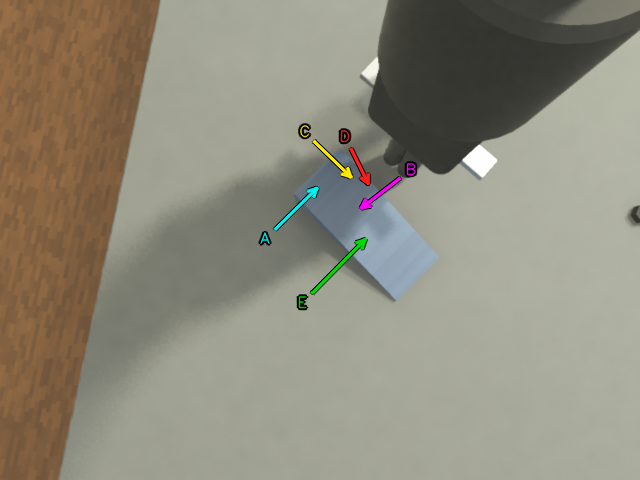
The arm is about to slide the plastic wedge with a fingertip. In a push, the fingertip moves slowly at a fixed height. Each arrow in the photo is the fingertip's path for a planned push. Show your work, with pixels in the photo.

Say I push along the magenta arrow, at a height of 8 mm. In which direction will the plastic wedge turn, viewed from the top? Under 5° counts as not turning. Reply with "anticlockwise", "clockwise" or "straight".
Center of mass: [353, 213]
Path: [399, 178] to [361, 207]
The line of the push goes through the center of mass.
That leaves almost no lever to turn it.
Answer: straight
